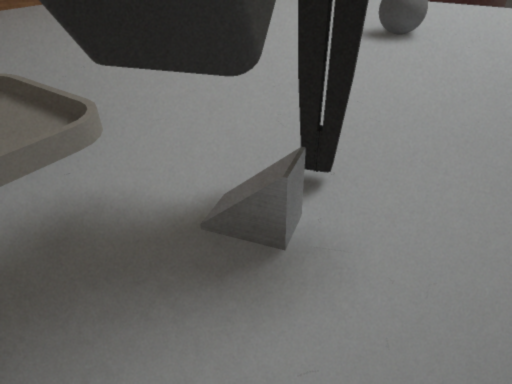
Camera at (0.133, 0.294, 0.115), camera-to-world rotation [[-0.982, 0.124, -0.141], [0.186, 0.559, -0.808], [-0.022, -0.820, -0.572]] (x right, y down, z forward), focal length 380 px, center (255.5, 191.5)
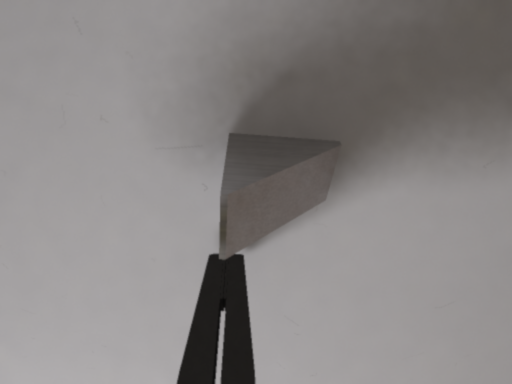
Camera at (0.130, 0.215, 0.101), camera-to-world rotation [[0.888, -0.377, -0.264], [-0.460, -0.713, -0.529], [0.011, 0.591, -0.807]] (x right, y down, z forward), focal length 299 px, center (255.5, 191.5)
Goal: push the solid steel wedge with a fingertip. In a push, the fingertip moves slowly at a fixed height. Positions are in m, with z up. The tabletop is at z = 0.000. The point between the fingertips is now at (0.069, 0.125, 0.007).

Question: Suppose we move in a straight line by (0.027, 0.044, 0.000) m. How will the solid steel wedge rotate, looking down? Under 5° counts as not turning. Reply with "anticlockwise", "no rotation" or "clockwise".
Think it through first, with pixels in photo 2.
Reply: The push goes from (227, 259) to (230, 165).
In photo 2, it goes mostly up.
The center of mass is at (266, 184). Projected to the push's height, it's at (266, 174).
The push's line passes left of the center of mass.
Pushing up, left of the center of mass, turns it clockwise.
Answer: clockwise
